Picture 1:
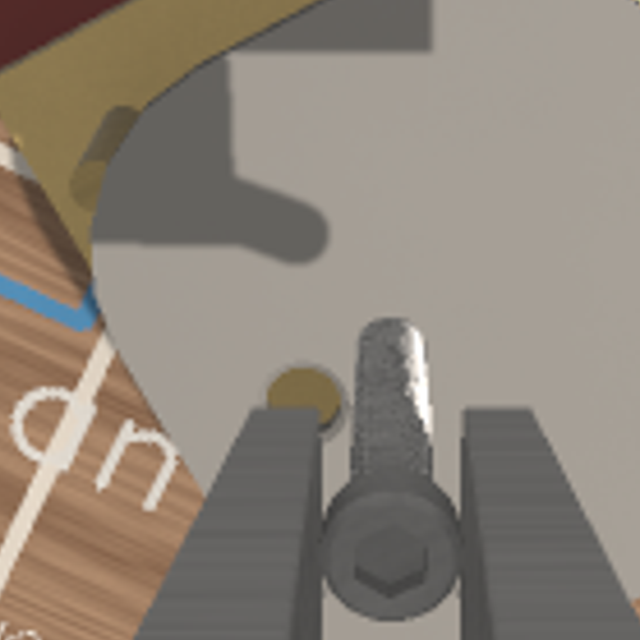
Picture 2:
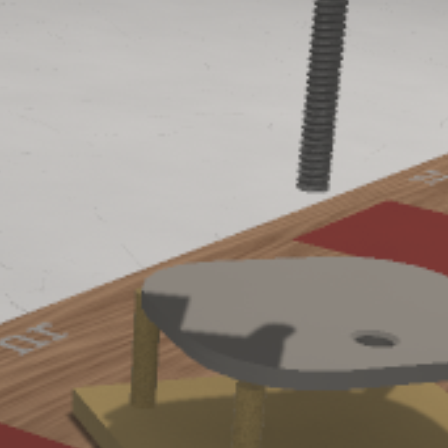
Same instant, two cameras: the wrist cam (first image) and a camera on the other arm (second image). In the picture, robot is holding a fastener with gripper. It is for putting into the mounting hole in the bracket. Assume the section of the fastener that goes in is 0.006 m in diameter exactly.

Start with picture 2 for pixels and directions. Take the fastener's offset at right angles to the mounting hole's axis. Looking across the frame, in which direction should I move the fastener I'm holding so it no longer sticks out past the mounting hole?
To the right.

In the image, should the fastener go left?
No

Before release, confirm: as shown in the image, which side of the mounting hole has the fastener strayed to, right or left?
Left

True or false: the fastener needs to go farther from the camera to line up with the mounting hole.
False

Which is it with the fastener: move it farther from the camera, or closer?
Move it closer to the camera, 8 mm.
